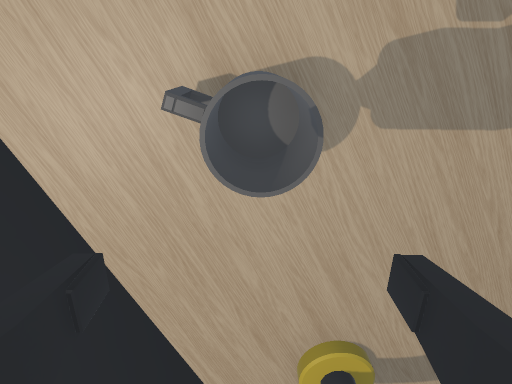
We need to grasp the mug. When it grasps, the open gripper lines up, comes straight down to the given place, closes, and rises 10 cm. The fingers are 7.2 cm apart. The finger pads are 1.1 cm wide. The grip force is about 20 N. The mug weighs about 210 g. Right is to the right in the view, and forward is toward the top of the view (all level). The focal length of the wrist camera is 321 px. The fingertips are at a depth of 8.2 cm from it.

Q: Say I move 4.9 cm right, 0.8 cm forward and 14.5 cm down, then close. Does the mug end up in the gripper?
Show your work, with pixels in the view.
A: Open fingertips: [269, 129] and [377, 130]
Their height above the table: 7.1 cm
Way in: clear.
The fingers overlap it by 1.7 cm from their tips.
Width at the pads: 0.4 cm
Once gripped, the pads press on it head-on.
Weight: about 210 g
Center of mass: [252, 123], 4.2 cm horizontally from the middle of where it's gripped
The pads can hold that.
Answer: Yes.

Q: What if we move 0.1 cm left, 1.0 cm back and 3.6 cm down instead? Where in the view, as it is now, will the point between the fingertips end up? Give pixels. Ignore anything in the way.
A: [247, 236]

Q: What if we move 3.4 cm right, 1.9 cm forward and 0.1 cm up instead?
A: [393, 203]

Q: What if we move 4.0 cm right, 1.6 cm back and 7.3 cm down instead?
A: [331, 208]

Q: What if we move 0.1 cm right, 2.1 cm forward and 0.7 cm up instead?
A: [255, 206]
